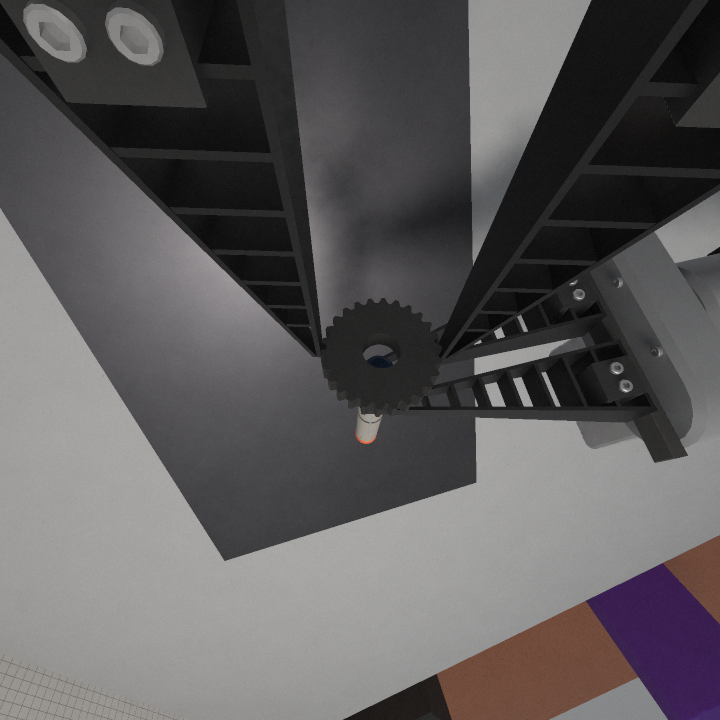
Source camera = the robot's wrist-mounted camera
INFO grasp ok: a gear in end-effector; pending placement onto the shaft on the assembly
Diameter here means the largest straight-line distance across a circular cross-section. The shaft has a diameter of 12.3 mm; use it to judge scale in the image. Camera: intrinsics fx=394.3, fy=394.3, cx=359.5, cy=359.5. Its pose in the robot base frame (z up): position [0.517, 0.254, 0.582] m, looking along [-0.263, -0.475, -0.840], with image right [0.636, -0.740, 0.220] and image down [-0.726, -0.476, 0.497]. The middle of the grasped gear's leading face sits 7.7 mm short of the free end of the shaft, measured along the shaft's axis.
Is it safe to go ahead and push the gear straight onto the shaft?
Yes. It's lined up and straight, so guide it straight on.
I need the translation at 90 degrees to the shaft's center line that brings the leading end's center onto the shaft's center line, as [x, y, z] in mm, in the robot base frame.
[0.6, -0.3, -0.2]
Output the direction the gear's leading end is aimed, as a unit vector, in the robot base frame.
[-0.55, -0.60, -0.58]
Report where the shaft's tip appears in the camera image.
[379, 367]
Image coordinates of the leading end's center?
[379, 360]
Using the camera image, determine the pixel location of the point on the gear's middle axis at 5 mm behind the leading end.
[380, 355]
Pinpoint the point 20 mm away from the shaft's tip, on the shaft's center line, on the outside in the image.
[383, 346]
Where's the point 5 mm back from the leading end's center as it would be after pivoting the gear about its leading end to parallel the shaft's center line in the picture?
[380, 355]
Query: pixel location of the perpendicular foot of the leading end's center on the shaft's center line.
[380, 359]
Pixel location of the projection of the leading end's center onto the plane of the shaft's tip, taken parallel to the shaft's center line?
[378, 368]
